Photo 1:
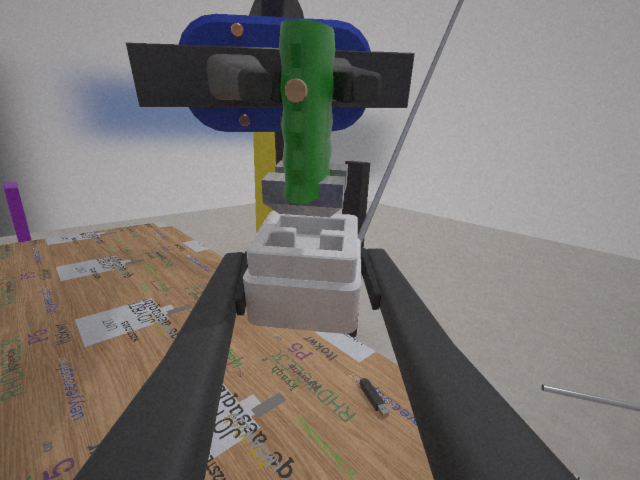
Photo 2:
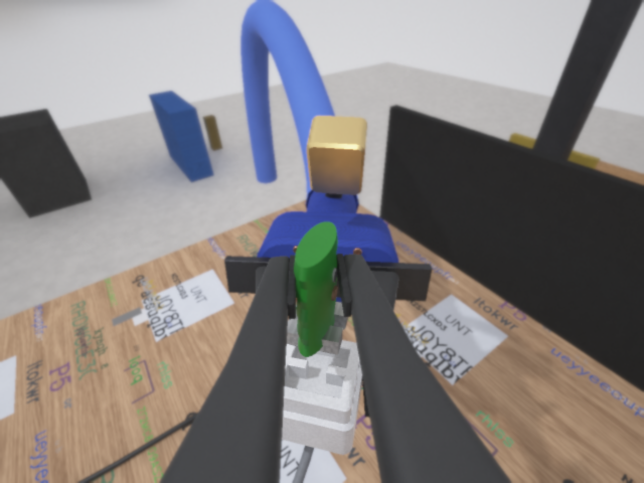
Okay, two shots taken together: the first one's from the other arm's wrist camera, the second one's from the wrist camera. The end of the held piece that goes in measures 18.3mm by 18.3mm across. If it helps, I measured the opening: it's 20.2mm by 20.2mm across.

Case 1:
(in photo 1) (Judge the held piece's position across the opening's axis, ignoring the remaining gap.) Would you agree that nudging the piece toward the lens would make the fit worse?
Yes
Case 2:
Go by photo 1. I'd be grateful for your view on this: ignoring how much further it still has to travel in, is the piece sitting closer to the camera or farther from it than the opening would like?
closer
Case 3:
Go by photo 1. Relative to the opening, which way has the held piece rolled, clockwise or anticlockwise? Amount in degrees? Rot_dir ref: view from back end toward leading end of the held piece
2 degrees clockwise
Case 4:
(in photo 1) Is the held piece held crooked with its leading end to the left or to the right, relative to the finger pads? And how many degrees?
0 degrees
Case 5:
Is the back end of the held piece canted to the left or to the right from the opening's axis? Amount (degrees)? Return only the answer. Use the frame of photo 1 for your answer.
0 degrees
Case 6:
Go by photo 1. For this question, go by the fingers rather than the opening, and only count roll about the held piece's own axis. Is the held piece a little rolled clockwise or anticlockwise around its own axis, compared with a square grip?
clockwise
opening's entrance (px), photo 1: (307, 230)
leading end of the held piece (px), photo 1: (308, 206)
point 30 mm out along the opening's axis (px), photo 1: (308, 119)
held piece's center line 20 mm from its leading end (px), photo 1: (308, 124)
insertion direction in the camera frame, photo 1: [-0.02, 0.89, 0.46]
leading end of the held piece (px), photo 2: (318, 336)
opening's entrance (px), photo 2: (317, 365)
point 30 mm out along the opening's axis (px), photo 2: (316, 300)
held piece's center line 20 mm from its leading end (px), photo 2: (317, 291)
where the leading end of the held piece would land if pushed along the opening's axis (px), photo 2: (318, 354)
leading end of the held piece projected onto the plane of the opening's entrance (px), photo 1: (308, 238)
